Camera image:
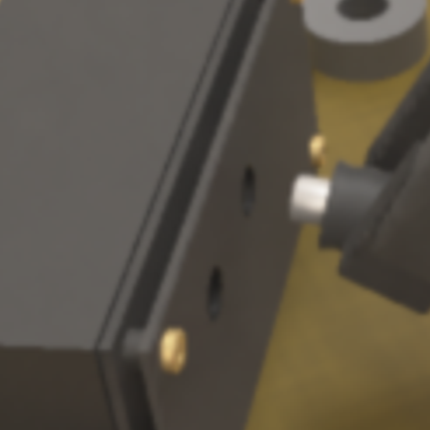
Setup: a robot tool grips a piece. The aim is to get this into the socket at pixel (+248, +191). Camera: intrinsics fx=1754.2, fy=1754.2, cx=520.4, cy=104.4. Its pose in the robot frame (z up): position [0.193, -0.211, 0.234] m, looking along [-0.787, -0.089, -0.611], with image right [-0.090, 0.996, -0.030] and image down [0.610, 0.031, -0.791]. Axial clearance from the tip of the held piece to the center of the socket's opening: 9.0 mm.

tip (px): [295, 197]
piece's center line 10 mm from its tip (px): [363, 212]
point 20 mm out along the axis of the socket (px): [380, 196]
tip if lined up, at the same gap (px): [308, 193]
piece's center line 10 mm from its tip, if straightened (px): [363, 200]
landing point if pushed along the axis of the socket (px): [234, 195]

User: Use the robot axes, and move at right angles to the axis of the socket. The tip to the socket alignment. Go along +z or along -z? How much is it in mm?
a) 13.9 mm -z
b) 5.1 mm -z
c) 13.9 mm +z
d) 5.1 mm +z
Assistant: b

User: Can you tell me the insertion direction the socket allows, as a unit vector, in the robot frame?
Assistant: [0.00, -1.00, 0.00]

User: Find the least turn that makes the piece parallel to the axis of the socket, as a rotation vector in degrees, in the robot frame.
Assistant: [10, 0, 3]

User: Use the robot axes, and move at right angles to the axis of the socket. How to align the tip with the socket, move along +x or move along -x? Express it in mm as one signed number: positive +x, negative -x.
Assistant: -6.8

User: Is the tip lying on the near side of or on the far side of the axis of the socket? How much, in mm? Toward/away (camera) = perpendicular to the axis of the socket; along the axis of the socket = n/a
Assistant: 8.5 mm to the near side

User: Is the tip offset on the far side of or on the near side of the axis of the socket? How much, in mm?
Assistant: 8.5 mm to the near side
